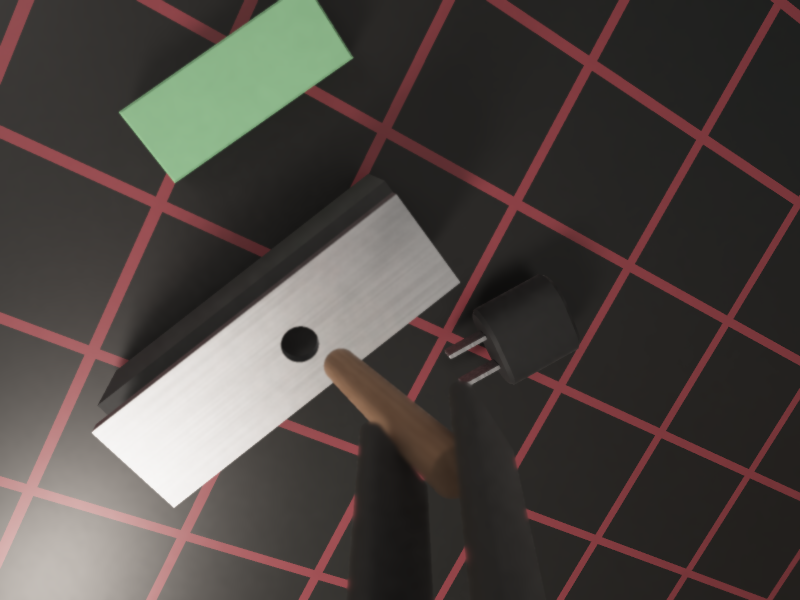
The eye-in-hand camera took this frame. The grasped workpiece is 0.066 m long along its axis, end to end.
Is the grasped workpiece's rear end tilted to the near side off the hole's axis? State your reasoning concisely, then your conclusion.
Tip at (340, 364)
50 mm back along its center line: (415, 434)
If it were straight, that would be at (378, 468)
The difference has a component of 18.2 px to the near side
At about 5.15 px/mm, that's 18.2 / 5.15 = 3.5 mm
Its rear end leans asin(3.5 / 50) = 4° that way, so its tip points to the far side
Final answer: yes
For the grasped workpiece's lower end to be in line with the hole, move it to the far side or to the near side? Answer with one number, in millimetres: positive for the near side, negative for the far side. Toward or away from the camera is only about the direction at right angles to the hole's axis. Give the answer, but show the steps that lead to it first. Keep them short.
Tip at (340, 364), hole at (300, 344)
Gap along the axis ≈ 24.1 mm
Pushed straight in, it lands at (328, 334)
Its miss has a component of 1.5 px to the near side
Scale that way ≈ 3.4 px/mm
Offset = 1.5 / 3.4 = 0.4 mm
Final answer: -0.4
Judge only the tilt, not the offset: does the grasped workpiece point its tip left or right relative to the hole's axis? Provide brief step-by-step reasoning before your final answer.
Tip at (340, 364)
50 mm back along its center line: (415, 434)
If it were straight, that would be at (378, 468)
The difference has a component of 44.9 px right
At about 5.85 px/mm, that's 44.9 / 5.85 = 7.7 mm
Its rear end leans asin(7.7 / 50) = 9° that way, so its tip points left
Final answer: left
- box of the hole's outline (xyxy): [280, 326, 319, 362]
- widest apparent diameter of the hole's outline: 39 px
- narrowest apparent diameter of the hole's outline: 36 px
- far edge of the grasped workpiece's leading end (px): (344, 380)
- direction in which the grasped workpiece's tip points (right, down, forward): [-0.35, -0.15, 0.93]
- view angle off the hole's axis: 19°
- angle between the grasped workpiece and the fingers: 29°
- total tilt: 10°
